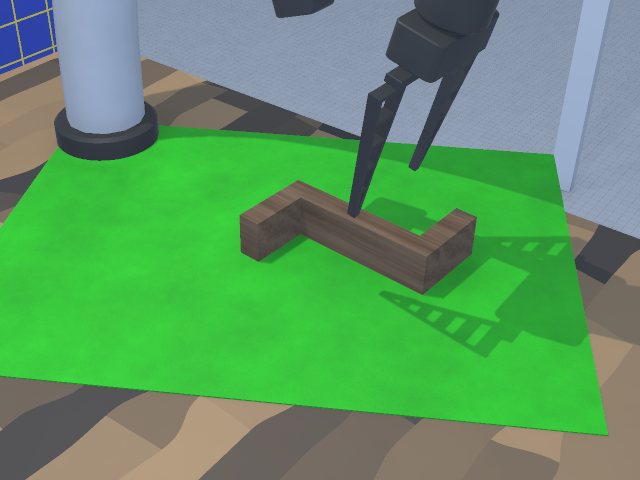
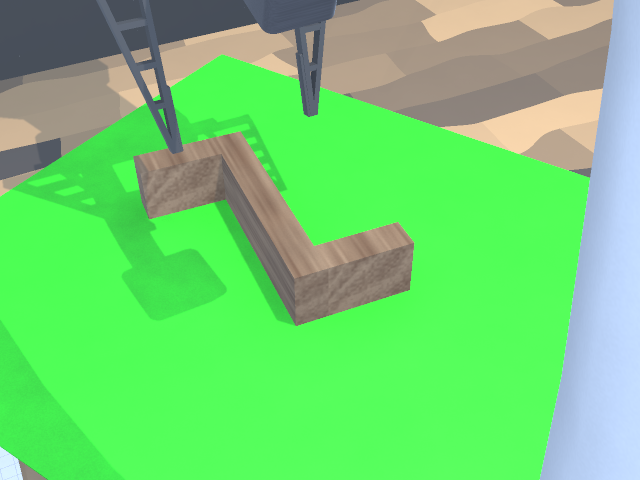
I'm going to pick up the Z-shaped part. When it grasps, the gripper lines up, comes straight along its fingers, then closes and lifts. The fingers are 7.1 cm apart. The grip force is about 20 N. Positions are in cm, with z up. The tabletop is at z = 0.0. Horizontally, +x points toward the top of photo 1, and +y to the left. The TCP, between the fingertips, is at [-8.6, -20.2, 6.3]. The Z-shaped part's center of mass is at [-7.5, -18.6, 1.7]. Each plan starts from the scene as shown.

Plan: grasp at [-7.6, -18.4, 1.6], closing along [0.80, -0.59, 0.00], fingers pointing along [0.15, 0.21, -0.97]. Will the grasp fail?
No.

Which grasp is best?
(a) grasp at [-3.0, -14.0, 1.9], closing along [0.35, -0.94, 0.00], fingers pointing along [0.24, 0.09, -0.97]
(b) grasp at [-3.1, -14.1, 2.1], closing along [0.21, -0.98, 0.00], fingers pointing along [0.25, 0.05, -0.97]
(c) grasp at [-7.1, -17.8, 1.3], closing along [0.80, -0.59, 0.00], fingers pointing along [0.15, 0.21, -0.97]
(c)

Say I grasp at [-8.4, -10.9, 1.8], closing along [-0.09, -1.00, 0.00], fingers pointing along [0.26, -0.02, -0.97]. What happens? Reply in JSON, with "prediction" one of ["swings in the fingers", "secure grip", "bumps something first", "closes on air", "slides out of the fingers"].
{"prediction": "slides out of the fingers"}

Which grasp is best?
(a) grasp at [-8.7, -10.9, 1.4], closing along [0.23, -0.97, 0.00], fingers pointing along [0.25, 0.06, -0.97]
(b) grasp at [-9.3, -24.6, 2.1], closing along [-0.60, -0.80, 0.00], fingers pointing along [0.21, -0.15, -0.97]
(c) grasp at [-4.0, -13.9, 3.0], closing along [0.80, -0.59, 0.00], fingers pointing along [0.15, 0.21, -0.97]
(b)

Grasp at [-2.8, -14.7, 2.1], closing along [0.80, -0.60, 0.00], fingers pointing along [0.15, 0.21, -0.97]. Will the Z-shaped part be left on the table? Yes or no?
Yes

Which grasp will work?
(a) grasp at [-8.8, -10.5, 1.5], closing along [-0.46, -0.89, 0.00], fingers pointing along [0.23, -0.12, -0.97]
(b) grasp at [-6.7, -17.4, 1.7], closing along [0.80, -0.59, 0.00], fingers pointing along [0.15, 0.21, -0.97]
(b)

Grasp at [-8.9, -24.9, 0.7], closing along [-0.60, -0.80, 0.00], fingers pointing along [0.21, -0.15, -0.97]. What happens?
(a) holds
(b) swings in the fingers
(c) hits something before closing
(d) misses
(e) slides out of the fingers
a

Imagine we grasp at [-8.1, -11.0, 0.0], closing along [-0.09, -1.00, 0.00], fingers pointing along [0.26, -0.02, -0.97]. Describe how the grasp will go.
A finger hits the table on the way in.

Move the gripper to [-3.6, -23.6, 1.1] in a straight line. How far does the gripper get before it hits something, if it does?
About 4.4 cm
